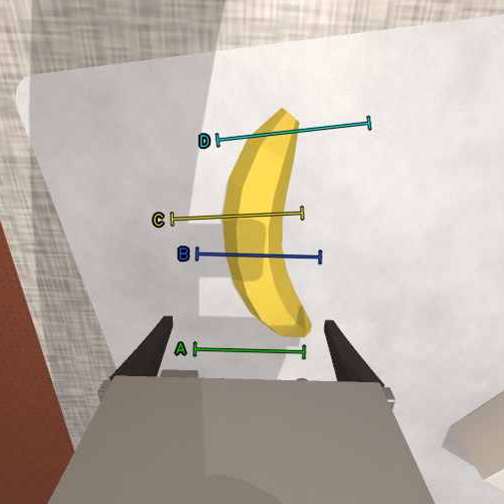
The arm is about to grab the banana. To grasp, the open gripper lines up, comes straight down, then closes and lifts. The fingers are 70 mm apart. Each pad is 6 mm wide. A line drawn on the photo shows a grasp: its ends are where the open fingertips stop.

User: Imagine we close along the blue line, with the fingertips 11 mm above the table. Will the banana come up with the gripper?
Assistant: Yes.
